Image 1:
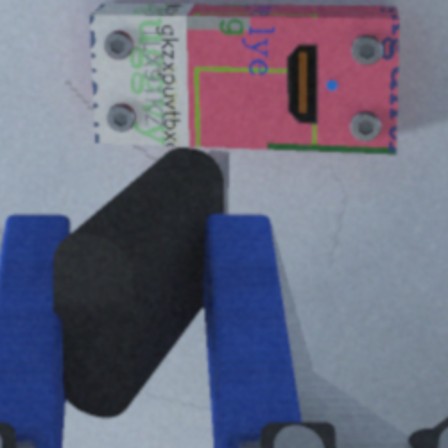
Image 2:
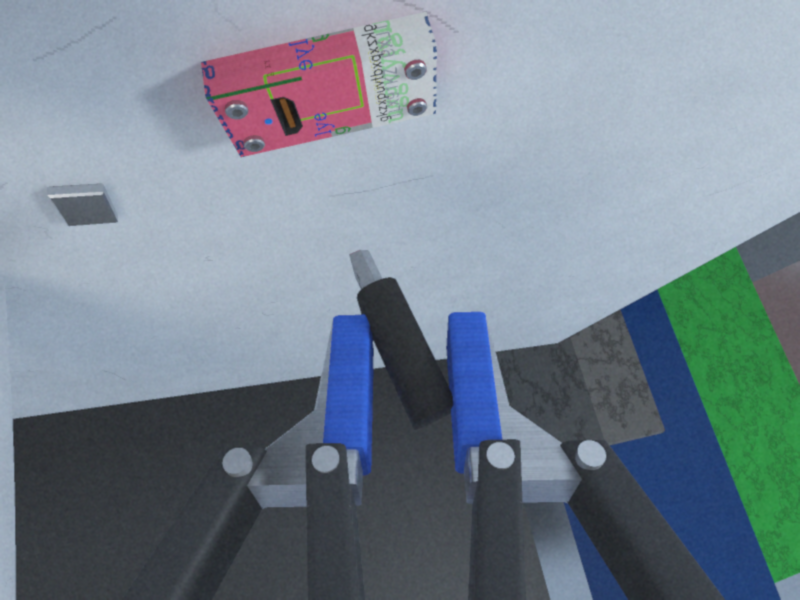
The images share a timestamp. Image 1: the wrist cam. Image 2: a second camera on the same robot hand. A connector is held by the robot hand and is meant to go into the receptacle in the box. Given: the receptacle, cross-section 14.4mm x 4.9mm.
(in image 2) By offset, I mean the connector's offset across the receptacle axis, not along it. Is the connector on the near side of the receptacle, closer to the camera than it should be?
Yes
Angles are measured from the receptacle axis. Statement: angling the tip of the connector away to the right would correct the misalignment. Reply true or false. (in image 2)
true
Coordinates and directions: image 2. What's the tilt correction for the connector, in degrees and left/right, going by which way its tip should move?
12° right
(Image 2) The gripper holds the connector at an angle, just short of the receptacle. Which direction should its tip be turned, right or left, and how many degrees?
Right, 12 degrees
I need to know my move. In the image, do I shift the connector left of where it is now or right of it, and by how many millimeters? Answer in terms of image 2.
Left of it, 10.2 mm
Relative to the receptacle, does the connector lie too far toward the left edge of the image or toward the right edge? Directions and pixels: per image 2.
It lies too far toward the right edge.
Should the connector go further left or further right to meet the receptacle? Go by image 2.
left
